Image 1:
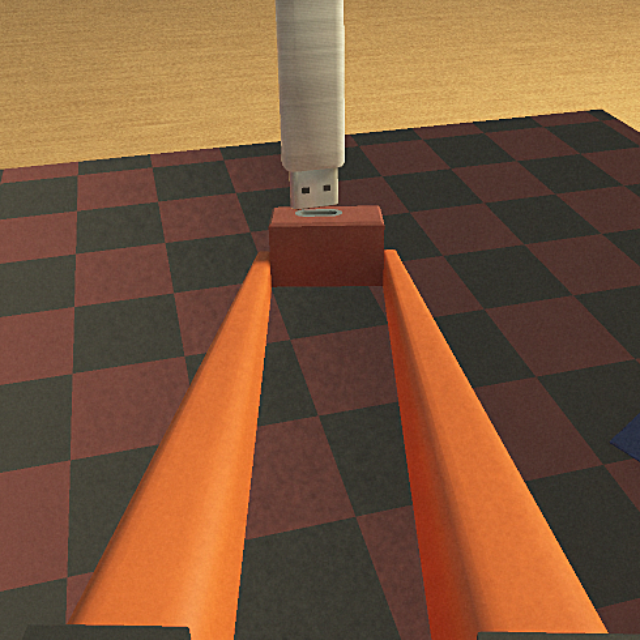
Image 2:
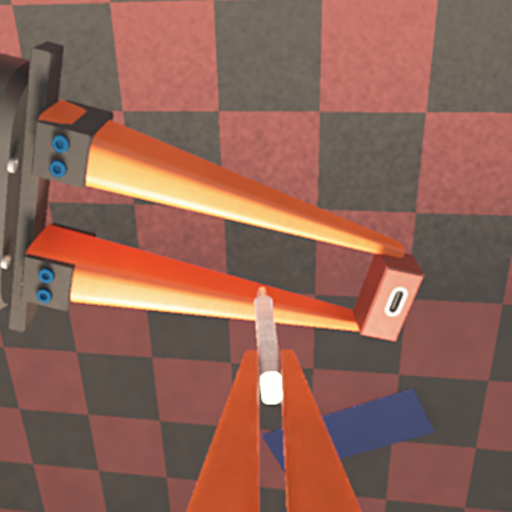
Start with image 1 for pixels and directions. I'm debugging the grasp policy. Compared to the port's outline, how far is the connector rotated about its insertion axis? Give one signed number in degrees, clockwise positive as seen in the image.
-18°

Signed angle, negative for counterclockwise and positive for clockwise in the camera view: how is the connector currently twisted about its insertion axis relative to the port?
-18°

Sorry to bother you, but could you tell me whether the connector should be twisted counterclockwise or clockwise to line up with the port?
Clockwise

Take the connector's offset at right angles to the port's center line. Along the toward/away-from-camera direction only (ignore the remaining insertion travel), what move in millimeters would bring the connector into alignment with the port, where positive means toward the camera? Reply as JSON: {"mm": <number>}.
{"mm": -48}

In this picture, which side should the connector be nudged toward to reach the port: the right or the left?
It should be nudged toward the right.

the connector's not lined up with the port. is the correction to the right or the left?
to the right
